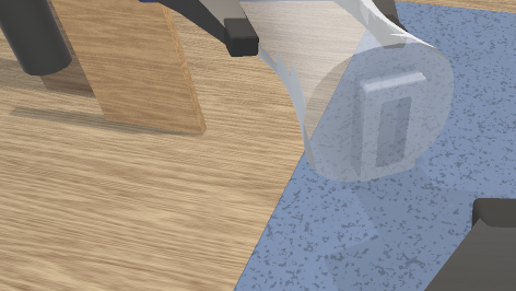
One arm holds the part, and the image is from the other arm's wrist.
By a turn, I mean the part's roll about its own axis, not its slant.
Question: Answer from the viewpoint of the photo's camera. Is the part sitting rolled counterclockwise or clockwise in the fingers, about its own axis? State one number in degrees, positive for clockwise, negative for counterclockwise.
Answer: -7
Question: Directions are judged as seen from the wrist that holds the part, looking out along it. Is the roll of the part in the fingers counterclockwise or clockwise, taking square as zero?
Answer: clockwise
